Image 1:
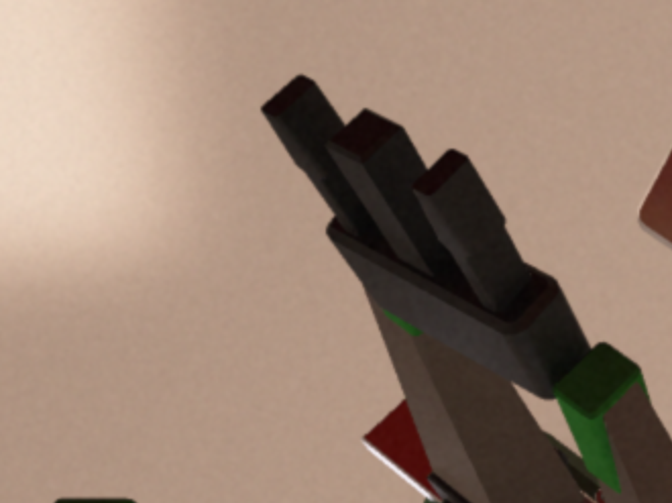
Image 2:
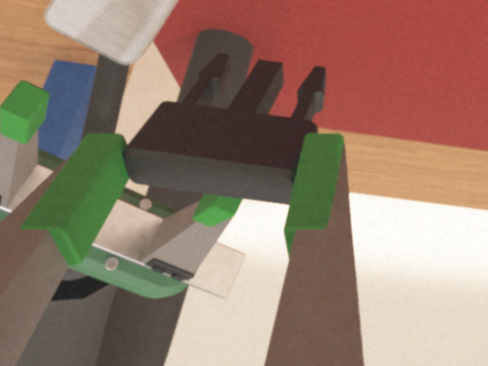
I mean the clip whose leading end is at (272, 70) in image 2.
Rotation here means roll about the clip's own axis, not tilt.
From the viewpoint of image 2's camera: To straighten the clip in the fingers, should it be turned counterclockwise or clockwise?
Counterclockwise
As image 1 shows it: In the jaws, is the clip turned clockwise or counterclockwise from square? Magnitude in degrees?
Counterclockwise, 5°
